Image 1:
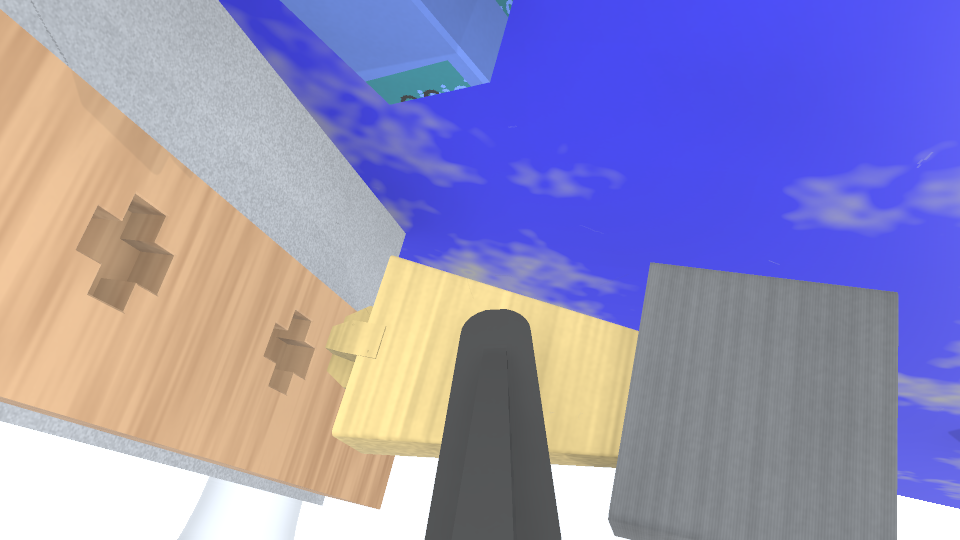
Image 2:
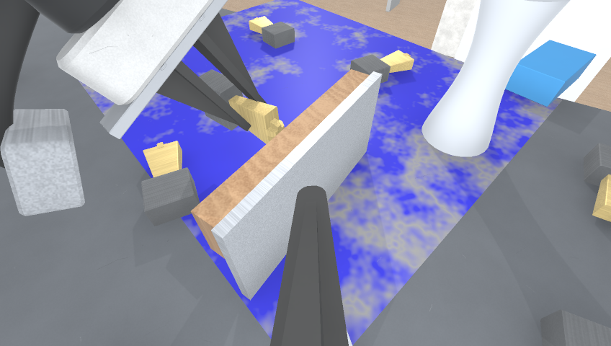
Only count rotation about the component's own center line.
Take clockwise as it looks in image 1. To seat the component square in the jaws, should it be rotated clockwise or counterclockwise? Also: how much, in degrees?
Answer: clockwise, 24°

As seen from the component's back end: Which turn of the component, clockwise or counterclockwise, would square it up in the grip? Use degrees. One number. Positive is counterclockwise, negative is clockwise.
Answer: -24

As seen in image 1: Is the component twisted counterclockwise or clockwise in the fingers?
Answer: counterclockwise
